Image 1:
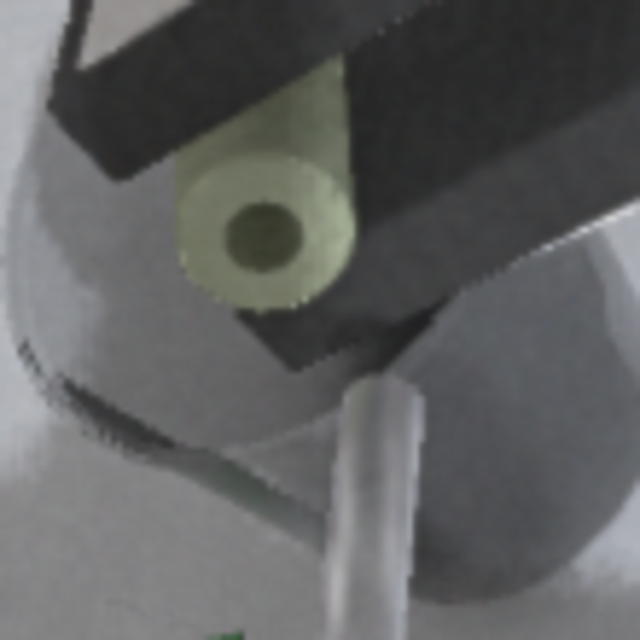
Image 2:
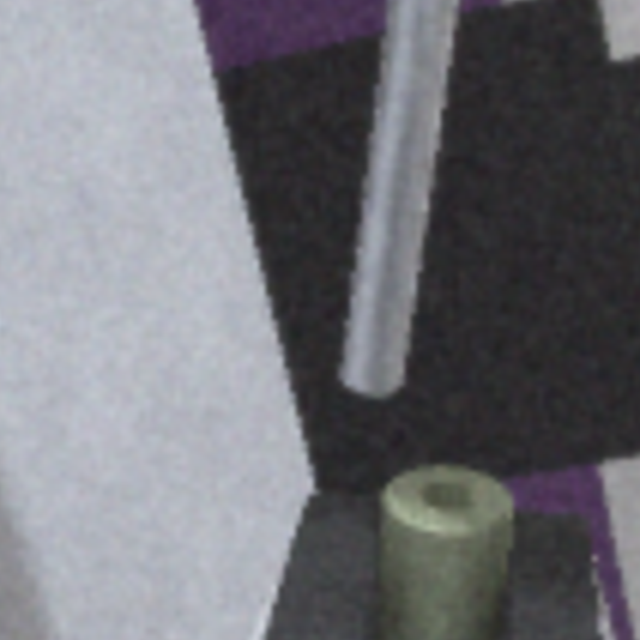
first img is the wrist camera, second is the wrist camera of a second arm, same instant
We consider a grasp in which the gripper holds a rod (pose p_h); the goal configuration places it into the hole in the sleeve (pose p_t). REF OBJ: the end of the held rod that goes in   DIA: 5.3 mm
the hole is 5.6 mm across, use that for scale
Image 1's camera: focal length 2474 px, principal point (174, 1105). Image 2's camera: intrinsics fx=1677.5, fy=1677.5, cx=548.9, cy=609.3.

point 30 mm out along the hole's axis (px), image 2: (474, 190)

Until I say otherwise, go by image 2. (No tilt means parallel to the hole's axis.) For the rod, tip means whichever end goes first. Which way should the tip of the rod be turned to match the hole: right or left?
Right
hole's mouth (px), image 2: (448, 496)
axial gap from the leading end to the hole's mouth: 12.4 mm

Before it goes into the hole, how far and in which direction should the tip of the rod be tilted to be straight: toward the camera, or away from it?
5° away from the camera

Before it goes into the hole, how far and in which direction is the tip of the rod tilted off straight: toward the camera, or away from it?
5° toward the camera
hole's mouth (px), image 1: (263, 237)
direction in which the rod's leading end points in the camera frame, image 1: [0.11, -0.81, 0.58]
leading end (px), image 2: (370, 389)
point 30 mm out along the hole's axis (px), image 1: (274, 538)
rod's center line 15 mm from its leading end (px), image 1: (368, 552)
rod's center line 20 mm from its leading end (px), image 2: (401, 166)
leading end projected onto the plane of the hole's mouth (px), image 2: (364, 509)
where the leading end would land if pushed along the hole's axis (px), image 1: (374, 283)
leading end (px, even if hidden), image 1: (383, 399)

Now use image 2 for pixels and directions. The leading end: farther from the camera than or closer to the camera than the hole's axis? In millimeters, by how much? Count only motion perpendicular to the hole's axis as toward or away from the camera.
3.5 mm closer

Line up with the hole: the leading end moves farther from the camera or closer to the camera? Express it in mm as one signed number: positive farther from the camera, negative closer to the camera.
3.5

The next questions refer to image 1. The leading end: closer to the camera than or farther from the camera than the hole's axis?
farther

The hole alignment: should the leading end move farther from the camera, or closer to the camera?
closer
